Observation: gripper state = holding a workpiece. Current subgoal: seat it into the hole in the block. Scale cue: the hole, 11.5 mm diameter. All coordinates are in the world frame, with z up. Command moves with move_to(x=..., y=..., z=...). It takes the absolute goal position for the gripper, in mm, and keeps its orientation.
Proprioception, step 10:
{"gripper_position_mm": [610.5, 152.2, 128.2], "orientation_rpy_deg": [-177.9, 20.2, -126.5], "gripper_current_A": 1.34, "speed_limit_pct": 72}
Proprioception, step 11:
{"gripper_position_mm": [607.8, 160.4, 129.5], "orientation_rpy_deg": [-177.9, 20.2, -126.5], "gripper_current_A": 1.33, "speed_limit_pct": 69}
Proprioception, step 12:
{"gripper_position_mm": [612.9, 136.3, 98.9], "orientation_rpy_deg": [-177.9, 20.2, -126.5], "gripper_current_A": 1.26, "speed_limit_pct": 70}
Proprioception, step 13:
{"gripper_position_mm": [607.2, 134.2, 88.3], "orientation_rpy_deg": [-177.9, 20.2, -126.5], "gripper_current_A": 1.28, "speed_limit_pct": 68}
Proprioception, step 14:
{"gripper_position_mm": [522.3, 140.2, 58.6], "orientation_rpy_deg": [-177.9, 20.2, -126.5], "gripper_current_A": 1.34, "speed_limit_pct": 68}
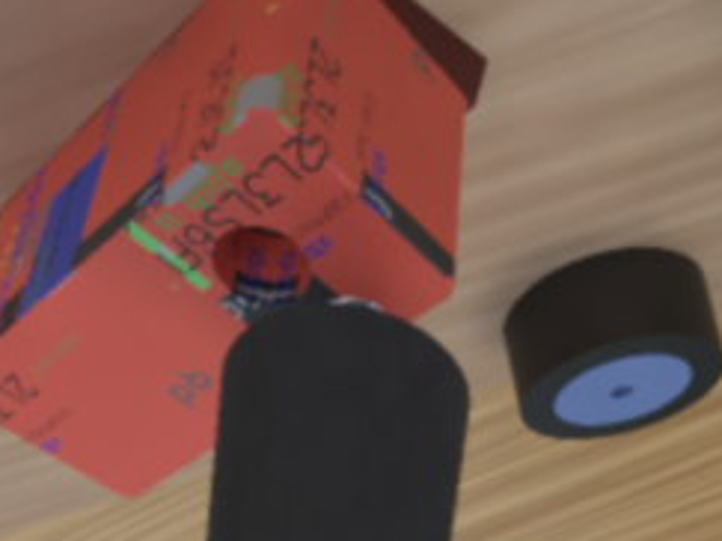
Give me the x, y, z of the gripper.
[522.3, 140.2, 58.6]
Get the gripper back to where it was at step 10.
move_to(x=610.5, y=152.2, z=128.2)
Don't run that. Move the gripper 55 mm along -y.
move_to(x=522.3, y=85.2, z=58.6)
